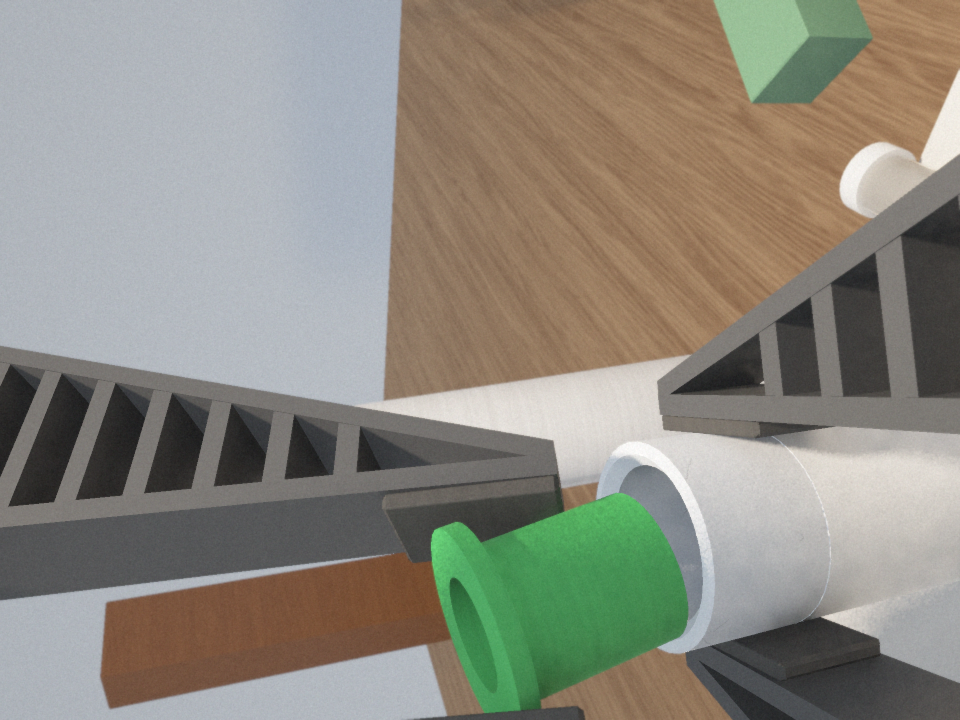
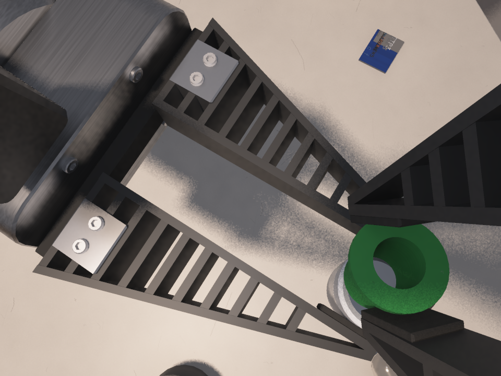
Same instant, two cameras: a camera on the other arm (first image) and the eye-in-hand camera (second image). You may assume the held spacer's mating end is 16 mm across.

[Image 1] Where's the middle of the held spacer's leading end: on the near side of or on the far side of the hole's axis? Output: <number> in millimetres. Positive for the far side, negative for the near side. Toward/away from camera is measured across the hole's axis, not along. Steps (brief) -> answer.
Leading end at (641,564), hole at (645,545)
Gap along the axis ≈ 2.8 mm
Pushed straight in, it lands at (663,560)
Its miss has a component of 14.0 px to the near side
Scale that way ≈ 4.69 px/mm
Offset = 14.0 / 4.69 = 3.0 mm
=> -3.0
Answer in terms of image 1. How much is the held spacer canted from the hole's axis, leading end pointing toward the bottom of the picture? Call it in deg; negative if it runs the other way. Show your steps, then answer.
Leading end at (641,564)
10 mm back along its center line: (559,598)
If it were straight, that would be at (557,582)
The difference has a component of 16.2 px toward the bottom of the picture
At about 10.22 px/mm, that's 16.2 / 10.22 = 1.6 mm
Its back end leans asin(1.6 / 10) = 9° that way, so its leading end points toward the top of the picture
=> -9
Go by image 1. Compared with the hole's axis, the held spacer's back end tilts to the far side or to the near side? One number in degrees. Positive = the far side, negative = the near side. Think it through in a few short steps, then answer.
If it were straight, the held spacer would be seen about 61° from end-on
It's seen about 65° from end-on
Its back end leans 65 - 61 = 4° to the far side, so its leading end points to the near side
=> 4
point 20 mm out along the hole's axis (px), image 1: (479,579)
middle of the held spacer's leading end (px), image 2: (374,278)
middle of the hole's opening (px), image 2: (382,289)
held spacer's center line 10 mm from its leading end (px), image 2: (385,271)
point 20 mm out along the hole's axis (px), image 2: (399,287)
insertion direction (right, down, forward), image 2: [0.12, 0.26, 0.96]
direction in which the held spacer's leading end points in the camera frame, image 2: [0.00, 0.39, 0.92]
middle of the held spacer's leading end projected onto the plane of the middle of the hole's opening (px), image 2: (372,279)
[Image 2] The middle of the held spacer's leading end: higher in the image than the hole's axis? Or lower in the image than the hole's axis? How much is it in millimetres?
2.6 mm higher
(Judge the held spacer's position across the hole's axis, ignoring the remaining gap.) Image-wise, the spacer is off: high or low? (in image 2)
High
